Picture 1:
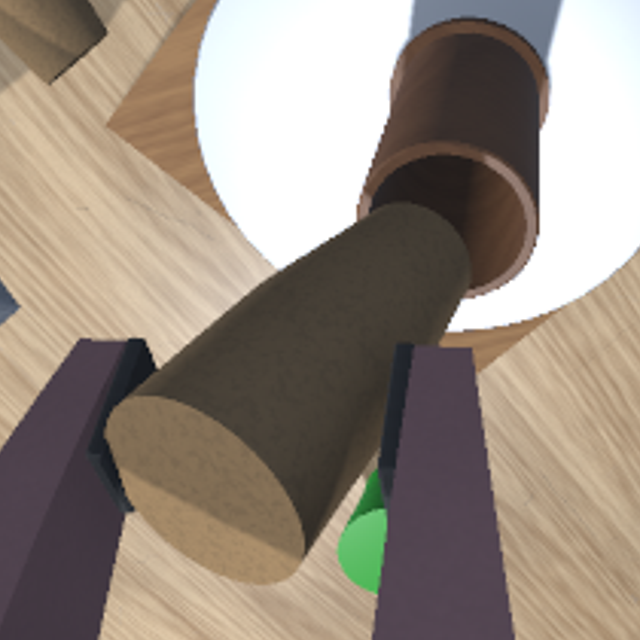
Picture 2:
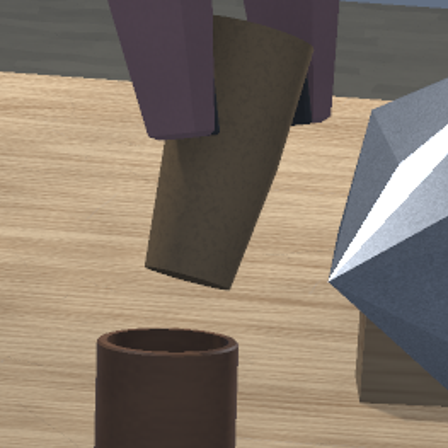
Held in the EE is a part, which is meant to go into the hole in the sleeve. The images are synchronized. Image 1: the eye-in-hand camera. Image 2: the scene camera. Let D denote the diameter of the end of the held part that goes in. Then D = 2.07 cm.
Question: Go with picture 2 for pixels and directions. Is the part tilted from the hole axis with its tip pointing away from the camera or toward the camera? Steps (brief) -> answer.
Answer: If it were straight, the part would be seen about 81° from end-on
It's seen about 94° from end-on
Its tail end leans 94 - 81 = 13° away from the camera, so its tip points toward the camera
Answer: toward

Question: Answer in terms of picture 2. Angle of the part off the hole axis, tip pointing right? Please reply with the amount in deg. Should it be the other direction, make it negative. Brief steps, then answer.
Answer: Tip at [187, 278]
30 mm back along its center line: [231, 116]
If it were straight, that would be at [192, 109]
The difference has a component of 40.2 px right
At about 5.66 px/mm, that's 40.2 / 5.66 = 7.1 mm
Its tail end leans asin(7.1 / 30) = 14° that way, so its tip points left
Answer: -14

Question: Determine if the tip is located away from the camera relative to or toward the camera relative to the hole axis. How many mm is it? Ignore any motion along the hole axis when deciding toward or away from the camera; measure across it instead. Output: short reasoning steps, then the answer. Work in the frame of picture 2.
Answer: Picture 2: tip at [187, 278], hole at [167, 340]
Picture 1: tip at [413, 259], hole at [446, 226]
Let g be the gap along the axis, d the offset away from picture 2's camera, and s the offset to the right in picture 2
s ≈ 3.1 mm
In picture 2 it looks 11.1 mm out along the axis: 0.98 g + 0.19 d = 11.1
In picture 1 it looks -3.5 mm across the axis (right is positive): -0.68 d - 0.73 s = -3.5
Solving: g = 11.0 mm, d = 1.8 mm
Answer: 1.8 mm away

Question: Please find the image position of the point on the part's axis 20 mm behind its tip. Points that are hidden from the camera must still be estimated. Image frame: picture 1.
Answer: [334, 344]

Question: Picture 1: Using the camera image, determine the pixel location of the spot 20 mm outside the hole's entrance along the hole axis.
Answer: [432, 312]

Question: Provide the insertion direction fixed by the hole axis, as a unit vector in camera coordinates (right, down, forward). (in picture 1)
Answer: [0.02, -0.63, 0.78]

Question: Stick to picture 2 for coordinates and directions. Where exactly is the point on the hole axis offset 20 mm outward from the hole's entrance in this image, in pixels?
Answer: [170, 228]

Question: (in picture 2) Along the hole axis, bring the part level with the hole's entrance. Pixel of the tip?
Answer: [185, 339]

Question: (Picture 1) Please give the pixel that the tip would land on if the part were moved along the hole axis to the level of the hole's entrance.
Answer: [422, 216]
